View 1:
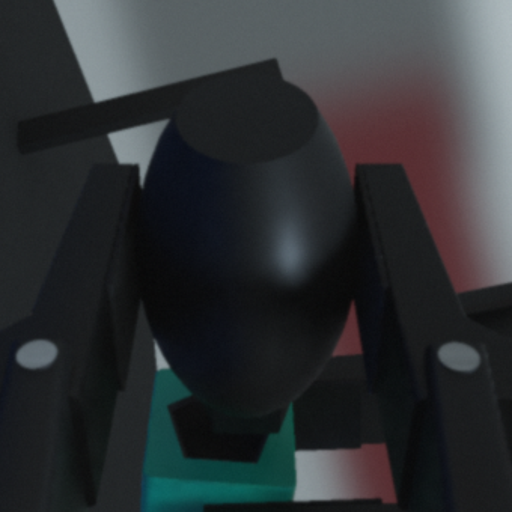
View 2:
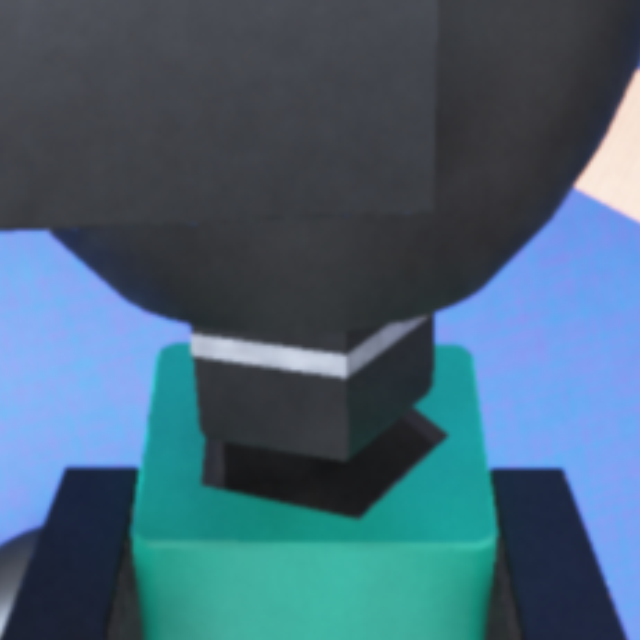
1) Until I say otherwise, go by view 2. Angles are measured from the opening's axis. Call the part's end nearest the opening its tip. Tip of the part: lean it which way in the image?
Left

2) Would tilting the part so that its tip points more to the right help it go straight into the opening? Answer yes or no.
no

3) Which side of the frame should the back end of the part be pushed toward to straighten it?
Right

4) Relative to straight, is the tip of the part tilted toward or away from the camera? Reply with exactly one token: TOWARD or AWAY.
TOWARD

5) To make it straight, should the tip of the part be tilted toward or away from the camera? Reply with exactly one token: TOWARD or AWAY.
AWAY

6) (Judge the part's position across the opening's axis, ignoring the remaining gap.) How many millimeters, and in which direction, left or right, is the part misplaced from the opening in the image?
0.6 mm, left

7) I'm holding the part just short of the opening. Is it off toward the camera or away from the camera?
It's off toward the camera.

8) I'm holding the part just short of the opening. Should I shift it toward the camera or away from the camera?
I should shift it away from the camera.

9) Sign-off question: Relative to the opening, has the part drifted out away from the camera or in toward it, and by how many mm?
In toward the camera, 4.1 mm
